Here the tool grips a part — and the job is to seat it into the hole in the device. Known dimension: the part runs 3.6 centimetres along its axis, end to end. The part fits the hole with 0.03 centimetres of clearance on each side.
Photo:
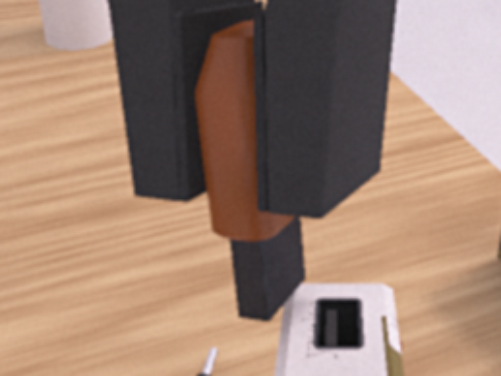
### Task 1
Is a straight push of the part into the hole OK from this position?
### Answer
No. Tilt the part's back end 4 deg right and 2 deg away from the camera, pivoting on its tip. Roll it 21 deg counterclockwise, as seen from its back end. Move the part 8 mm right and 4 mm toward the camera. Then slide it straight in.
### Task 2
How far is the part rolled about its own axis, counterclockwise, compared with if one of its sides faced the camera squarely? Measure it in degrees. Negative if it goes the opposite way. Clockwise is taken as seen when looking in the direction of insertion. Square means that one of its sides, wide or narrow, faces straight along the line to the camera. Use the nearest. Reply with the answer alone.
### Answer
-28
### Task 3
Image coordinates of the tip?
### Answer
[273, 298]
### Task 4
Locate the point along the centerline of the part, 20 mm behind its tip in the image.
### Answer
[259, 154]
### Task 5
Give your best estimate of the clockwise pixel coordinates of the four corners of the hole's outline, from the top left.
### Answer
[319, 299], [357, 299], [360, 347], [317, 347]
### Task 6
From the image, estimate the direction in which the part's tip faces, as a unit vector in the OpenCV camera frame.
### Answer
[0.06, 0.94, 0.33]
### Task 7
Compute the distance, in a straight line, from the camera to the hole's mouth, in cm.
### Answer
11.0 cm
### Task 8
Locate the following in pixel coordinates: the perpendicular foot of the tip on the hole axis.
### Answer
[338, 312]
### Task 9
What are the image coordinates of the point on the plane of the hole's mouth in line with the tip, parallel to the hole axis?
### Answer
[273, 307]
